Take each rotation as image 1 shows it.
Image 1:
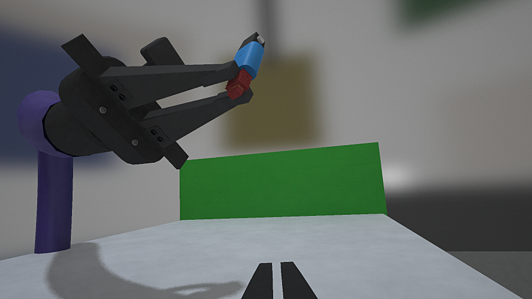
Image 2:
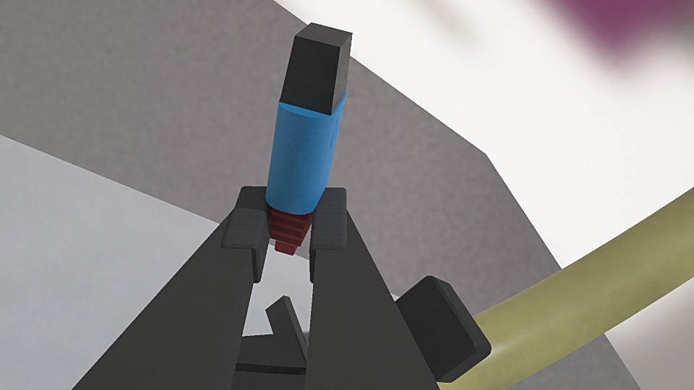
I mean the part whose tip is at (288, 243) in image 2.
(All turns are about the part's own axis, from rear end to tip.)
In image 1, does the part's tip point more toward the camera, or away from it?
Toward
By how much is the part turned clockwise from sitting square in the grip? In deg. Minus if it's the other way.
-12
